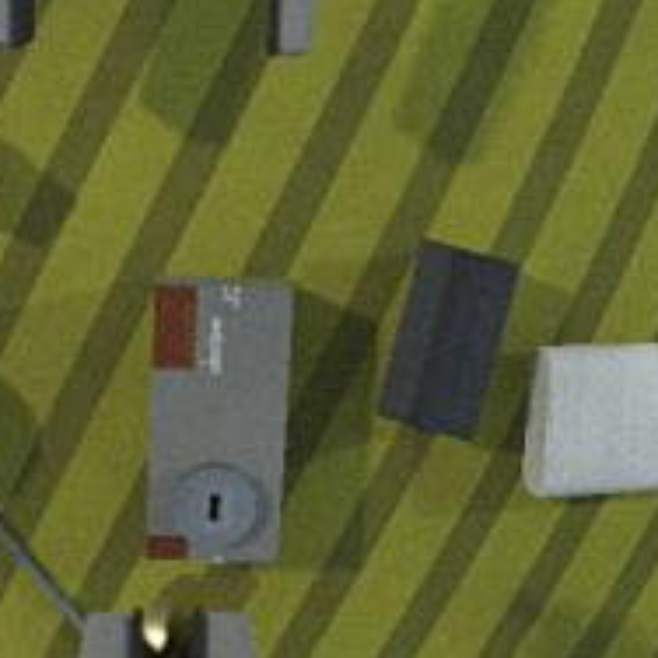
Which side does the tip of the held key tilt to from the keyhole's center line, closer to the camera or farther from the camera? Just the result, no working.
farther
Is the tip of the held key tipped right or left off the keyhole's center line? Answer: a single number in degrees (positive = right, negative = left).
25
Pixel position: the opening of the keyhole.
[214, 507]
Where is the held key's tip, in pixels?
[253, 582]
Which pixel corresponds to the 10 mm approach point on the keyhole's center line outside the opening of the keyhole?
[216, 522]
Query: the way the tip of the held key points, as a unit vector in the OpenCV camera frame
[0.44, -0.04, 0.90]
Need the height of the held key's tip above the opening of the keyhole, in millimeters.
43.4
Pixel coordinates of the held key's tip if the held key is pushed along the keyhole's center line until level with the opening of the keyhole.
[237, 506]
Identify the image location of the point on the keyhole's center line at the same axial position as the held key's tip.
[225, 583]
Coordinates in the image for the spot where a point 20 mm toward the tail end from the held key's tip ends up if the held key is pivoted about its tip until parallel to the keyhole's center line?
[263, 630]
